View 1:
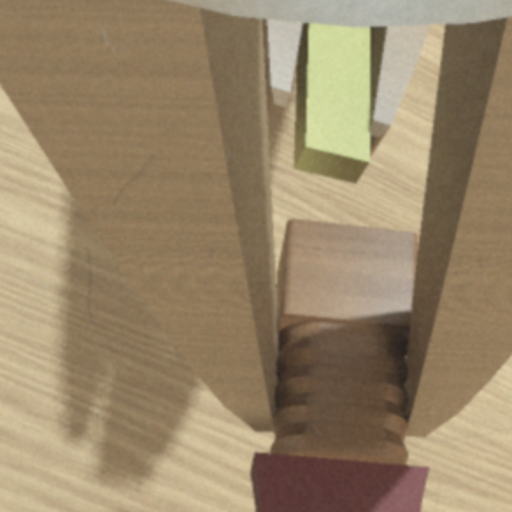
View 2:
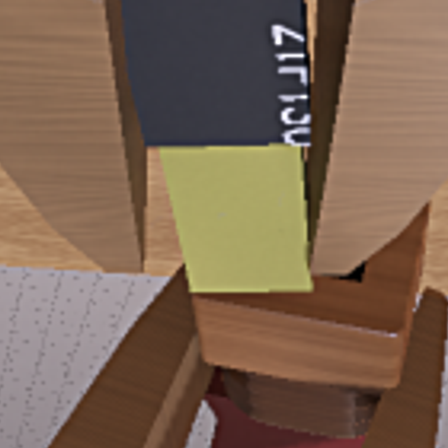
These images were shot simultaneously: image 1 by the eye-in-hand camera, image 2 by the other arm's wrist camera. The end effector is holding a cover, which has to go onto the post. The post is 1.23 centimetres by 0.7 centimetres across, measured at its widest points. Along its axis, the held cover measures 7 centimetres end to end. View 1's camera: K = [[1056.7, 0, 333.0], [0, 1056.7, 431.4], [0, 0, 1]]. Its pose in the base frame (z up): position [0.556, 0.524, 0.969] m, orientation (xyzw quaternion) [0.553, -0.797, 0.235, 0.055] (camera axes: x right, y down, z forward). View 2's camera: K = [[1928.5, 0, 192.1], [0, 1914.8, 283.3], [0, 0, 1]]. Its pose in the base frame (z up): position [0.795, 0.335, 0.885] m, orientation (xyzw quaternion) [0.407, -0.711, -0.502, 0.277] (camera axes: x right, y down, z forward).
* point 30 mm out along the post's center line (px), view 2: (267, 364)
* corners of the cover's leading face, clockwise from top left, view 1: (287, 216), (419, 231), (398, 285), (276, 271)
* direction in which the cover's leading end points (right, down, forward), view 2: [-0.06, -0.39, -0.92]

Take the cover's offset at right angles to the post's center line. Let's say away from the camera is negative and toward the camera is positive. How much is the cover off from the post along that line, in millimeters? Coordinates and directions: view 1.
-9 mm

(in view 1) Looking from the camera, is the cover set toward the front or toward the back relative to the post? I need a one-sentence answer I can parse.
It is set toward the back.

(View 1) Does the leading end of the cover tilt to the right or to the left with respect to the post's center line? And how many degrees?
1° right

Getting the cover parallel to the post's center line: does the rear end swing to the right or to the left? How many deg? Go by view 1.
1° right
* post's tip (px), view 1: (331, 165)

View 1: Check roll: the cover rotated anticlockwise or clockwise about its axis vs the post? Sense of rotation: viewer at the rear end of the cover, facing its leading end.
anticlockwise

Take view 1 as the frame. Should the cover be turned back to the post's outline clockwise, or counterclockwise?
clockwise
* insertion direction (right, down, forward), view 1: [0.01, -0.92, 0.39]
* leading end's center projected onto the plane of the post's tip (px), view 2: (307, 192)
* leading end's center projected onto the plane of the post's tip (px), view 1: (345, 196)
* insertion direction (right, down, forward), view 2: [-0.09, -0.39, -0.91]
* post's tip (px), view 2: (251, 260)

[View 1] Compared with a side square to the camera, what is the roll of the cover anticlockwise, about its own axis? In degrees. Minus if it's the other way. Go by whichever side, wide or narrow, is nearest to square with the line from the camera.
-8

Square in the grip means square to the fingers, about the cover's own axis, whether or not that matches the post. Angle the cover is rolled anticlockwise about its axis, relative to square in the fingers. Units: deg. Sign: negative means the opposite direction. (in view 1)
-8
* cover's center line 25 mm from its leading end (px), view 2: (313, 327)
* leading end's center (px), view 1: (345, 252)
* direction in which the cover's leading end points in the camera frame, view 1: [0.03, -0.92, 0.40]
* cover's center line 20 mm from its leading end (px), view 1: (342, 347)
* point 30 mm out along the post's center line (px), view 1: (329, 309)
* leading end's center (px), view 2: (311, 242)

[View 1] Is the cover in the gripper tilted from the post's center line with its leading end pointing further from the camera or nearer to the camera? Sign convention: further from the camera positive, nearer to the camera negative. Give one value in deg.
0

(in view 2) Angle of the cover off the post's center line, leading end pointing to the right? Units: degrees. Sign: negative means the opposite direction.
1

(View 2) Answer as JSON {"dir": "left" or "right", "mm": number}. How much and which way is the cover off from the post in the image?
{"dir": "right", "mm": 7}

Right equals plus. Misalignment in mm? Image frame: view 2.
7 mm
